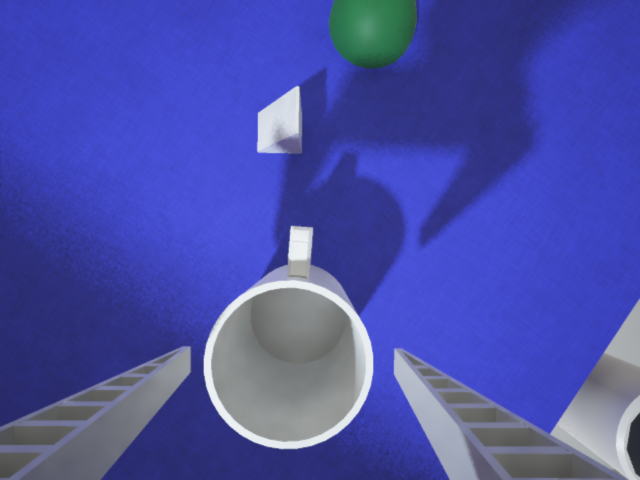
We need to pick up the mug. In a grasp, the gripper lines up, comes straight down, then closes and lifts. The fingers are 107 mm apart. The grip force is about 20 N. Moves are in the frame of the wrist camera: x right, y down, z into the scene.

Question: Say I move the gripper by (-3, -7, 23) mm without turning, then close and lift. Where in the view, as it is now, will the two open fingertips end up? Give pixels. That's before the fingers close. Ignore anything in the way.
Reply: (202, 332) and (379, 334)

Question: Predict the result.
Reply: It's held firmly, and lifts cleanly.
